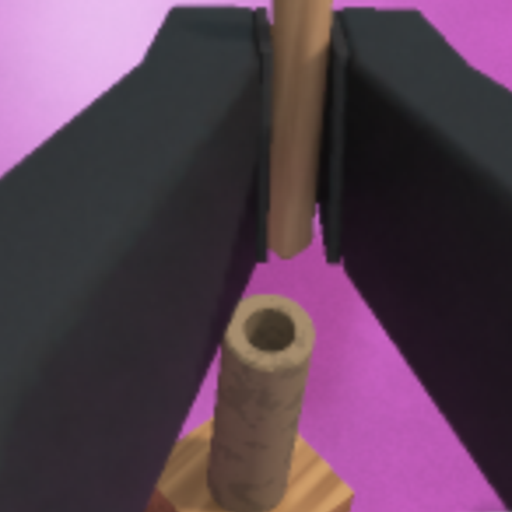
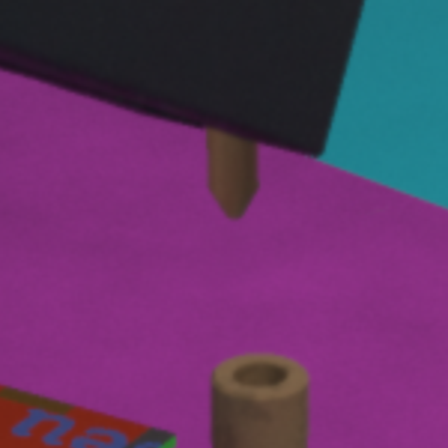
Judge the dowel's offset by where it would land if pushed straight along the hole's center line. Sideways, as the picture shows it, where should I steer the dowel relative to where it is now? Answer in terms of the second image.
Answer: Further right

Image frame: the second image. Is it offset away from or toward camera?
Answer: Toward
